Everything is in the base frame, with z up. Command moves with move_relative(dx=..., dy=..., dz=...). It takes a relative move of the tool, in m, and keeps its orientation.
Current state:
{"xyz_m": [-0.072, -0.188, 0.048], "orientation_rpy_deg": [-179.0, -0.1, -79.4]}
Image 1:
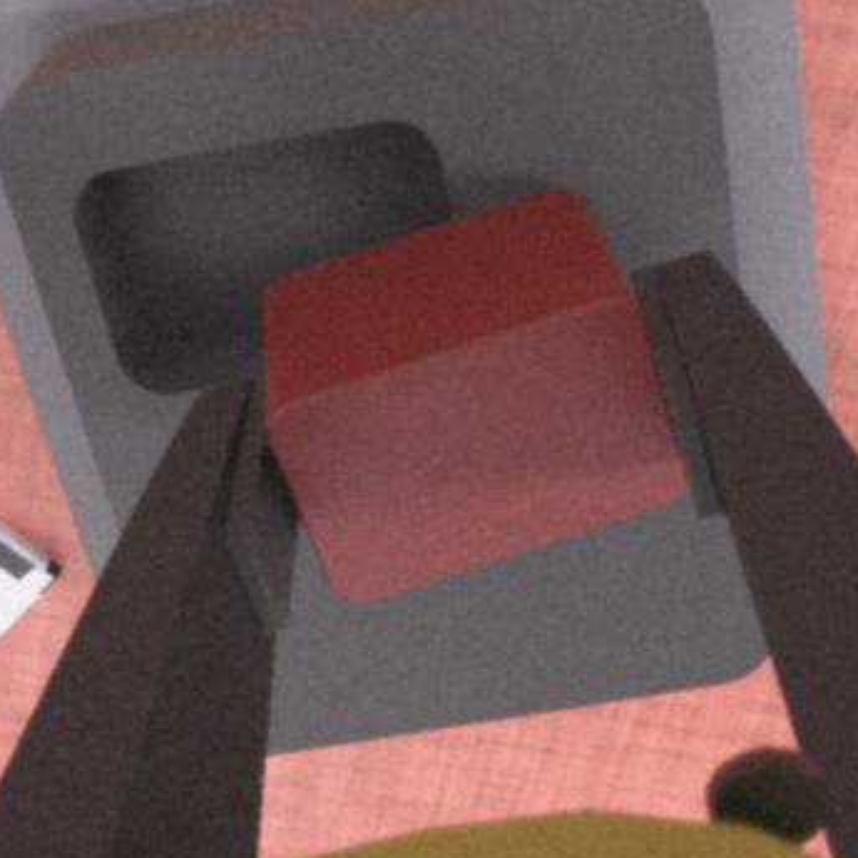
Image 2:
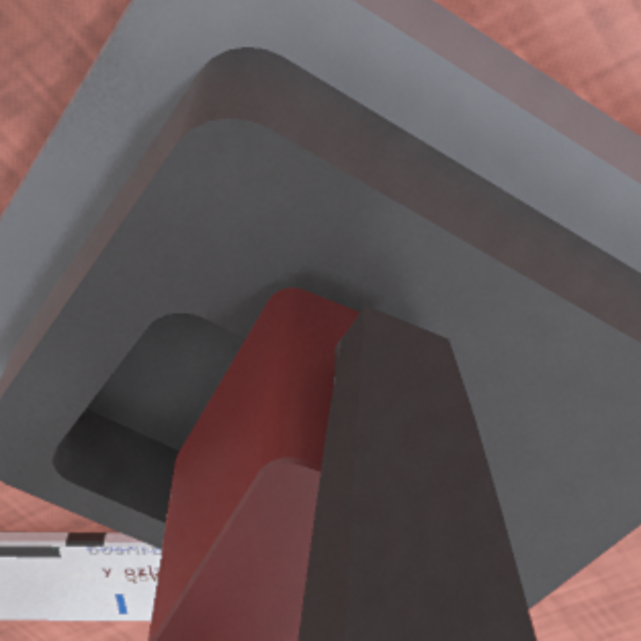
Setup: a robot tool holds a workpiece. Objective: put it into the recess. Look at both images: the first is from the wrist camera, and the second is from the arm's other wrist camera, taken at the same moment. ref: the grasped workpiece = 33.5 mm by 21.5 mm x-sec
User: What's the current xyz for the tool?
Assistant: [-0.072, -0.188, 0.048]
